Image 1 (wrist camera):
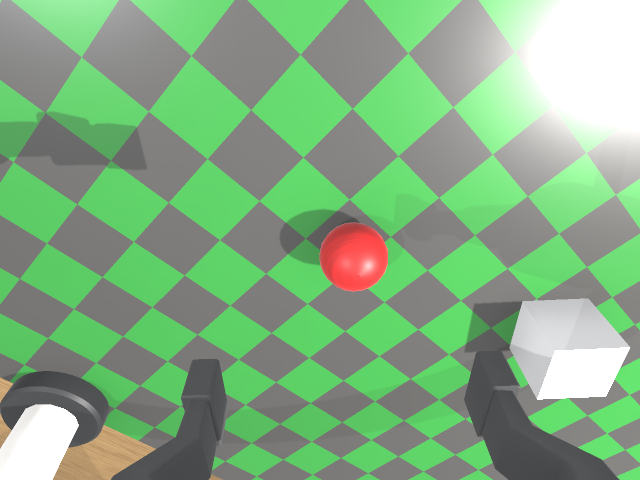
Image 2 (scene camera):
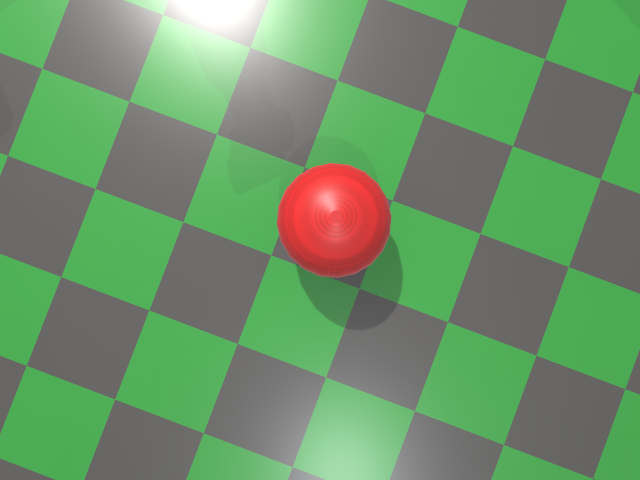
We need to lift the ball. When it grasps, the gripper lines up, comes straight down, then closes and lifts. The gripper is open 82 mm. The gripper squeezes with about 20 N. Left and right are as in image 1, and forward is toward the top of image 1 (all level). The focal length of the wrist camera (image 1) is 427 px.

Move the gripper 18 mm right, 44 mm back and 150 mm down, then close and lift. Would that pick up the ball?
Yes.

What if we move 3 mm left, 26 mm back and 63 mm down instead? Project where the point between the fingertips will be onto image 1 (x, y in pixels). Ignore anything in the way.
(328, 312)

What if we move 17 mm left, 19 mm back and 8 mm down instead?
(297, 398)

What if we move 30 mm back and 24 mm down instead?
(340, 381)

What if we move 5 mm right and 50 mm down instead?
(348, 286)
